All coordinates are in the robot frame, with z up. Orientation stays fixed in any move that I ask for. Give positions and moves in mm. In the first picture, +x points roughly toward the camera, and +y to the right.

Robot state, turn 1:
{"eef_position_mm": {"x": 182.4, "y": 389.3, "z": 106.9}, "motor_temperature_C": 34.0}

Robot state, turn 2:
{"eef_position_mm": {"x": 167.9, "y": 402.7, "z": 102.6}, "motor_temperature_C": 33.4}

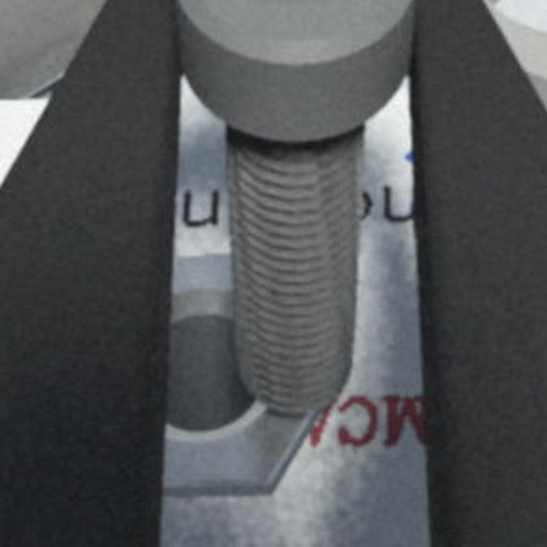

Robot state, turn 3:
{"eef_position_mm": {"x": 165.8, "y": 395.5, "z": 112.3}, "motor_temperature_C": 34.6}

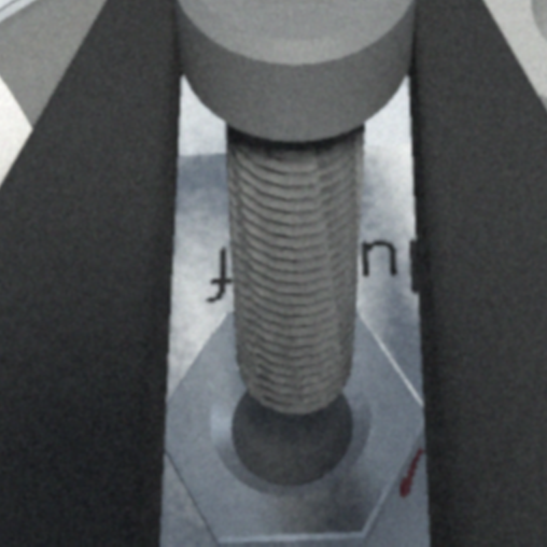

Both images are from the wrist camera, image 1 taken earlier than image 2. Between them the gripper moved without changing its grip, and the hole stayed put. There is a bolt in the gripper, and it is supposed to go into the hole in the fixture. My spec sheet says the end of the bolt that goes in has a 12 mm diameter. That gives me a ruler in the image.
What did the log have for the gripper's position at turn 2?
{"x": 167.9, "y": 402.7, "z": 102.6}
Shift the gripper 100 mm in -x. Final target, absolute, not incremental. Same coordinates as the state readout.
{"x": 65.8, "y": 395.5, "z": 112.3}
